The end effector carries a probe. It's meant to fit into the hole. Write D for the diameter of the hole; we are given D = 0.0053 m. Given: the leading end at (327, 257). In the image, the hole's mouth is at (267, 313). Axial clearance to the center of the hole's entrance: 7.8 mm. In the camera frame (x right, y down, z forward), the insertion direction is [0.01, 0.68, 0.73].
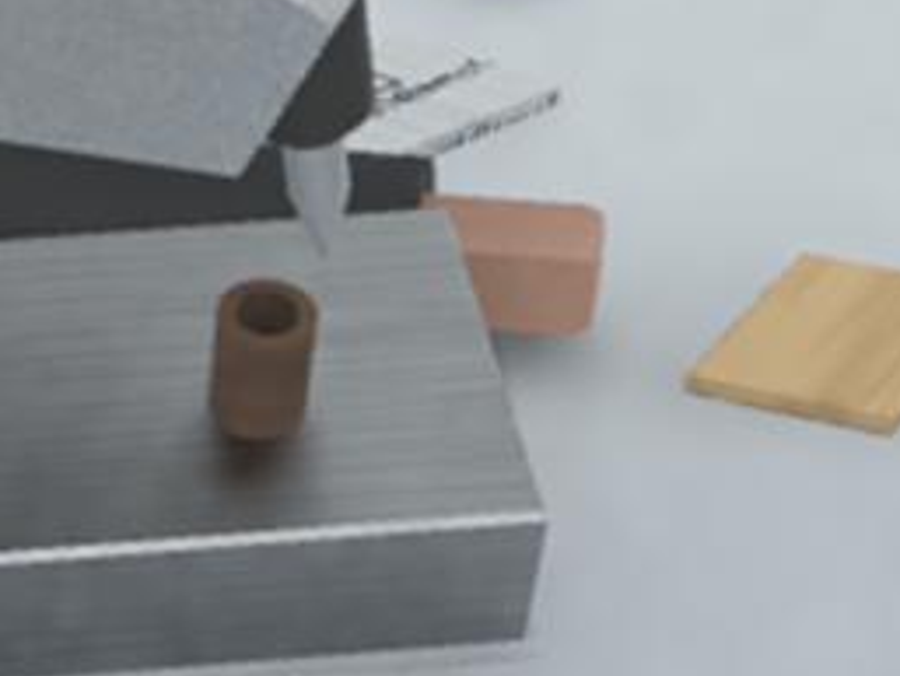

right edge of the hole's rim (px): (300, 317)
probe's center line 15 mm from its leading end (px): (308, 106)
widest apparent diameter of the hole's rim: 66 px
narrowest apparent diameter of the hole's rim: 44 px
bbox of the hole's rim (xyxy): [234, 291, 300, 336]
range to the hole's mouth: 31.0 cm
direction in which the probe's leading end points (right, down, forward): [0.20, 0.72, 0.67]
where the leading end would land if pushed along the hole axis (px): (317, 329)
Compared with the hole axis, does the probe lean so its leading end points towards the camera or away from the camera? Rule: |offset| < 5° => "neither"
neither
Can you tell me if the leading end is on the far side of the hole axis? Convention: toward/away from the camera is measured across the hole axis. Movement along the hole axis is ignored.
no
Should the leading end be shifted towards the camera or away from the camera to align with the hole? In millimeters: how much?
away, 1.2 mm
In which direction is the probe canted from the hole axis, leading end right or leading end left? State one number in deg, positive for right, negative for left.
11
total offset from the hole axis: 4.3 mm
